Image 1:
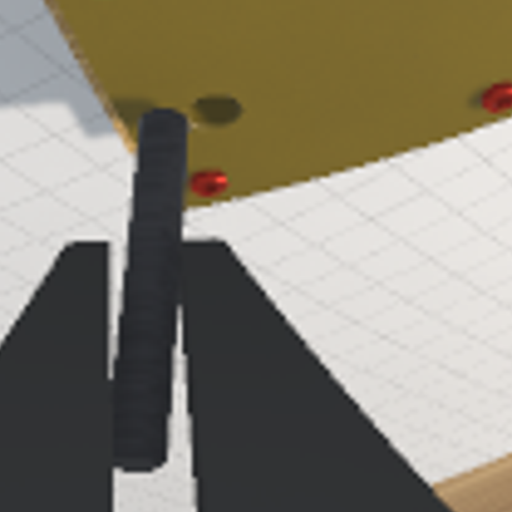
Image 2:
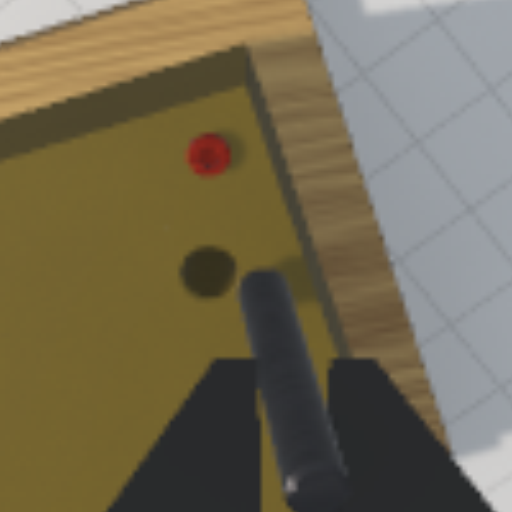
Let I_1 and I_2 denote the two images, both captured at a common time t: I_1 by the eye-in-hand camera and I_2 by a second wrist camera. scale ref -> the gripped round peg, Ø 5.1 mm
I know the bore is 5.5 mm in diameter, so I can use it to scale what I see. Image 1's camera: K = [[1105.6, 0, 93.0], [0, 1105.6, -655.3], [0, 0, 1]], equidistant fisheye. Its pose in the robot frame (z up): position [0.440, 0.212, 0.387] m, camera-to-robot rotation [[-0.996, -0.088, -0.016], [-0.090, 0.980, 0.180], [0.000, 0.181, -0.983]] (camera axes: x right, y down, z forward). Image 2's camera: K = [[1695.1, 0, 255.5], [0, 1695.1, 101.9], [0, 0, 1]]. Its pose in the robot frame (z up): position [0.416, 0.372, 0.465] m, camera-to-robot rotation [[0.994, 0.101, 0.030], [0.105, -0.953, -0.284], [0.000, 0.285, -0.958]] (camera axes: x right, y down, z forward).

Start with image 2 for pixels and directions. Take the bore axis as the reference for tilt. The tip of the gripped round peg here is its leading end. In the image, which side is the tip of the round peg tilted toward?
Left
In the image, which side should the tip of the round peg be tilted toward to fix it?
Right
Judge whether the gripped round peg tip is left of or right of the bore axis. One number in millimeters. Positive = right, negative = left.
5.3
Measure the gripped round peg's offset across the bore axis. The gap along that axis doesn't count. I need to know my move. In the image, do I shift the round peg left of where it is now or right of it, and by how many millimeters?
Left of it, 5.3 mm
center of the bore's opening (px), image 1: x=213, y=113
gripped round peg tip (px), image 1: x=164, y=119
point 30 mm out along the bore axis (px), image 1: x=240, y=348
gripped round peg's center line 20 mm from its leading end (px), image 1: x=152, y=272
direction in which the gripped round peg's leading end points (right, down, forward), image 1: [0.10, -0.19, 0.98]
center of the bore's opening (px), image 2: x=210, y=273
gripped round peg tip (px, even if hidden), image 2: x=262, y=289
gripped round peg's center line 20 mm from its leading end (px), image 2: x=286, y=377
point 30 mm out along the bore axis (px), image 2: x=201, y=412
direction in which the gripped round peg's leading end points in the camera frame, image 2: [-0.10, -0.28, 0.96]
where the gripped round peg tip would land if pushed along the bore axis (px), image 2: x=262, y=283
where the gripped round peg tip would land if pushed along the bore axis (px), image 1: x=163, y=109
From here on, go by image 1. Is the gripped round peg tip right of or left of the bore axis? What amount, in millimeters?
5.1 mm left
